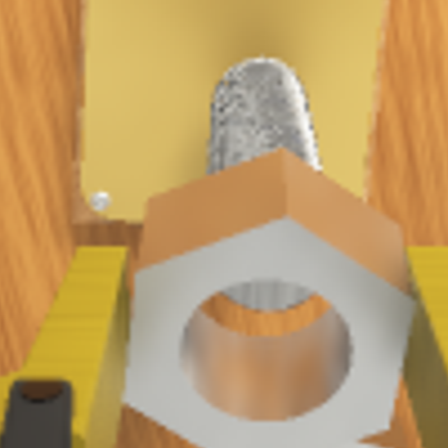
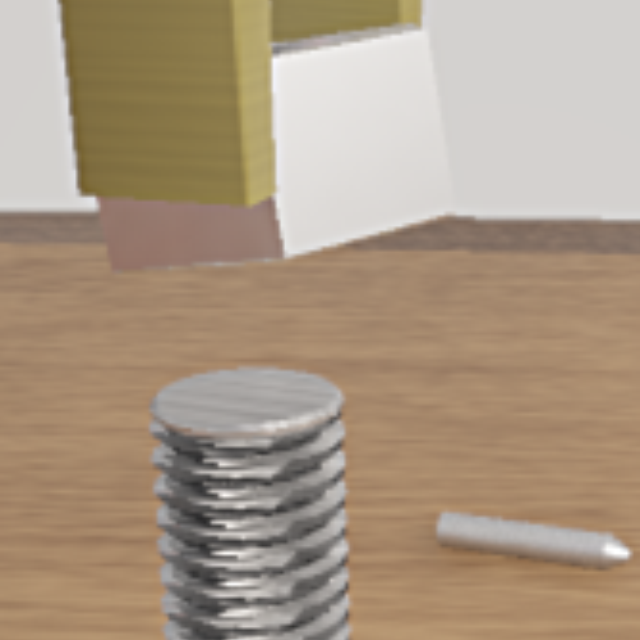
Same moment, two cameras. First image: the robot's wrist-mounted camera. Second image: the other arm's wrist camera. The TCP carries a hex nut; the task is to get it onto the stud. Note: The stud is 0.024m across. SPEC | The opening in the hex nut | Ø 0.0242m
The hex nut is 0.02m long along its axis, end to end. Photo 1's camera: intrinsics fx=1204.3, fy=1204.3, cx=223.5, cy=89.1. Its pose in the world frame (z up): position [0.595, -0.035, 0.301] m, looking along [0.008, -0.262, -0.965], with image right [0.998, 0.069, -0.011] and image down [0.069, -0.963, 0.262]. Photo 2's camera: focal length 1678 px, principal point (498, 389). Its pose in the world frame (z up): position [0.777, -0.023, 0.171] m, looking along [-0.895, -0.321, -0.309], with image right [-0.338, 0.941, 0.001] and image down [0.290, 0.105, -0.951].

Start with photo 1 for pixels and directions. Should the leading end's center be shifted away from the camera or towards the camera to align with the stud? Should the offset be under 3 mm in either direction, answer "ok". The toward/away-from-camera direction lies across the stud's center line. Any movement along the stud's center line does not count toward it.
away
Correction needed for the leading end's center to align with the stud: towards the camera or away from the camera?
away
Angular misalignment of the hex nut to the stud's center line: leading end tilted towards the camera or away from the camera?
towards
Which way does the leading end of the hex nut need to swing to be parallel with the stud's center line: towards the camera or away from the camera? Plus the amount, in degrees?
9.2 degrees away
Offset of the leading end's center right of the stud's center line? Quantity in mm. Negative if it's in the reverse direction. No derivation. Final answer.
-1.0
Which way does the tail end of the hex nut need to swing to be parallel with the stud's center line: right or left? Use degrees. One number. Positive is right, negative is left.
1.2
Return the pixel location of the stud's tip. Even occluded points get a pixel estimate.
(269, 252)
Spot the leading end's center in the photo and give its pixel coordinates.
(264, 272)
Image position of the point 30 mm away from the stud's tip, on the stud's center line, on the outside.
(274, 332)
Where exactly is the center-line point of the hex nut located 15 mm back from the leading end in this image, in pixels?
(265, 329)
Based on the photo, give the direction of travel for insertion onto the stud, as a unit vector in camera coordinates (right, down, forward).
[0.01, -0.26, 0.97]
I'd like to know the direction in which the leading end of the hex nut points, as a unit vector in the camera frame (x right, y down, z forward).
[0.02, -0.41, 0.91]
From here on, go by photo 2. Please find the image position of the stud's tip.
(246, 395)
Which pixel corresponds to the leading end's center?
(285, 229)
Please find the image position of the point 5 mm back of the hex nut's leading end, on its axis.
(277, 187)
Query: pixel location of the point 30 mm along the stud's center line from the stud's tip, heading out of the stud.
(234, 146)
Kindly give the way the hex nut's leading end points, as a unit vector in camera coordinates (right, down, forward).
[0.15, 0.96, 0.25]
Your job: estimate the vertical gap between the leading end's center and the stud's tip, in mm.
20.4
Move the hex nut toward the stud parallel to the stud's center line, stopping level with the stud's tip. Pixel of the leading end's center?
(291, 395)
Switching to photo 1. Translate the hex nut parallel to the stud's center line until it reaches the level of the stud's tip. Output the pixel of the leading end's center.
(262, 223)
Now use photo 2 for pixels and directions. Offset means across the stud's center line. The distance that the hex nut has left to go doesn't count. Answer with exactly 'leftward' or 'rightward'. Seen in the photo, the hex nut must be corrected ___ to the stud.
leftward
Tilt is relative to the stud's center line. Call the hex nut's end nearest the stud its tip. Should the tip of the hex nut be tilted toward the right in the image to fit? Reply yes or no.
no
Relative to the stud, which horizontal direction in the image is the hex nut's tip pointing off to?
Right
